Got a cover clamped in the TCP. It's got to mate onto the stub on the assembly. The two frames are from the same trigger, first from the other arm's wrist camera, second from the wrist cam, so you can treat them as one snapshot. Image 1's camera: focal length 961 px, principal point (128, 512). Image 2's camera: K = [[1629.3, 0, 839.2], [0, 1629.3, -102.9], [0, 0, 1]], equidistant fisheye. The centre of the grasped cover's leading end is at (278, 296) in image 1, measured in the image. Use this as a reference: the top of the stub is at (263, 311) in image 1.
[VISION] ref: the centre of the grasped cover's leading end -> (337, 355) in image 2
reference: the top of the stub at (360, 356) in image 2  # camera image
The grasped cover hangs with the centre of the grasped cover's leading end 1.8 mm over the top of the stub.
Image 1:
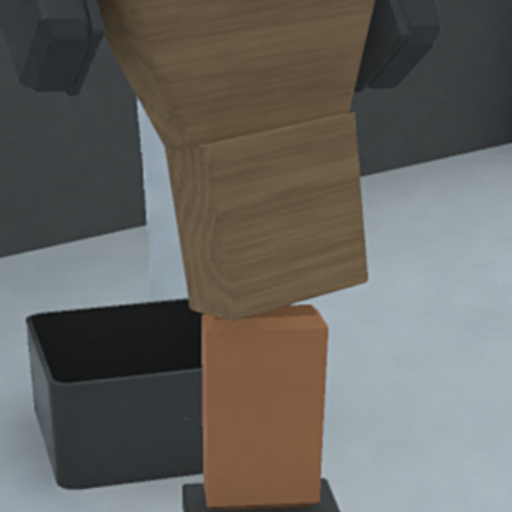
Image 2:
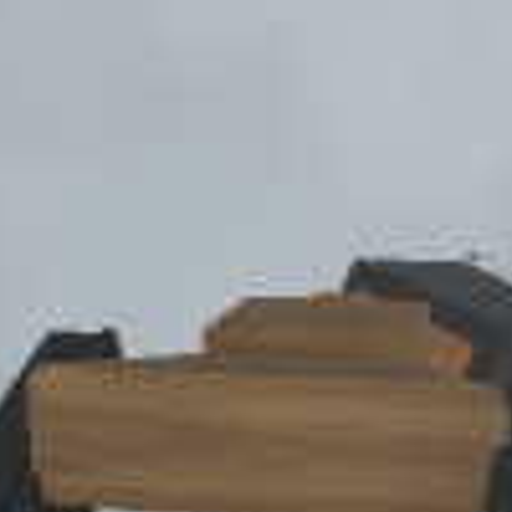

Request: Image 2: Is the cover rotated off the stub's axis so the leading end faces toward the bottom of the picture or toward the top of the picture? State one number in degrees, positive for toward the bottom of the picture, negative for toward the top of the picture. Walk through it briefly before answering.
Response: Leading end at (337, 355)
30 mm back along its center line: (293, 411)
If it were straight, that would be at (263, 370)
The difference has a component of 38.9 px toward the bottom of the picture
At about 10.61 px/mm, that's 38.9 / 10.61 = 3.7 mm
Its rear end leans asin(3.7 / 30) = 7° that way, so its leading end points toward the top of the picture
Answer: -7
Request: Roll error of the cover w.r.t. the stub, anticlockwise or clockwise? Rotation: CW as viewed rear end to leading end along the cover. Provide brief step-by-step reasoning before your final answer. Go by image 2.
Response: Across its leading end, its midline runs from (244, 351) to (431, 358)
Matched to the stub, that would run from (251, 314) to (424, 396)
So it's rolled about 24° anticlockwise
Answer: Anticlockwise
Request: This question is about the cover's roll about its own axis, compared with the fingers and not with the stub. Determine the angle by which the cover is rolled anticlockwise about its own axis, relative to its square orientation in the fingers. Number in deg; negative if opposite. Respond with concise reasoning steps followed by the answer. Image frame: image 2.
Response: Across its leading end, its midline runs from (244, 351) to (431, 358)
Square in the fingers, that would run from (244, 352) to (431, 357)
So it's rolled about 1° clockwise
Answer: -1
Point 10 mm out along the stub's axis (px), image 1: (265, 237)
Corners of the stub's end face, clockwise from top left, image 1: (211, 308), (310, 304), (317, 315), (214, 319)
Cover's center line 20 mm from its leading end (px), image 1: (259, 140)
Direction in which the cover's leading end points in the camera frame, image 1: [0.18, 0.90, 0.39]
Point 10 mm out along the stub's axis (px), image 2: (339, 360)
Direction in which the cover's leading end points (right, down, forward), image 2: [-0.16, 0.10, 0.98]
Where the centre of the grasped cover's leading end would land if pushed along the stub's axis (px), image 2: (341, 355)
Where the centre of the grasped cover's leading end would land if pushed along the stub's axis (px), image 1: (277, 309)
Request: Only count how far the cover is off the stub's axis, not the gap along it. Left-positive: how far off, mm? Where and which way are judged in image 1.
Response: -1.9 mm
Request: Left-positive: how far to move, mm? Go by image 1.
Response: 1.9 mm
